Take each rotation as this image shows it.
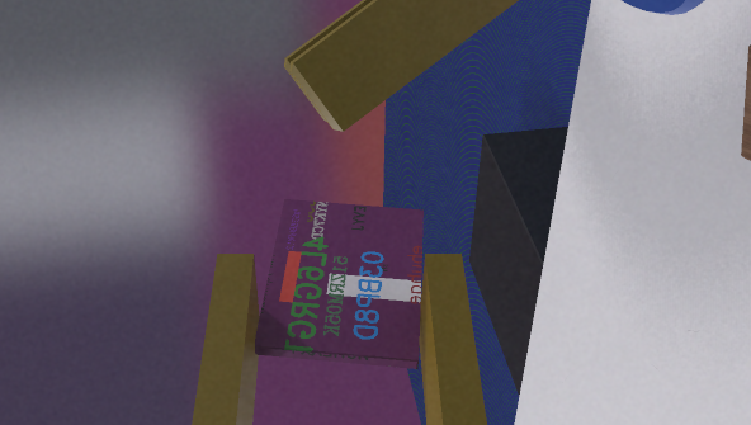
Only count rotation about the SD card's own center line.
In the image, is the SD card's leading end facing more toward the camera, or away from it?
away
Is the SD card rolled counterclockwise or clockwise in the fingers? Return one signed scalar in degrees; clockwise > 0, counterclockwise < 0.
1
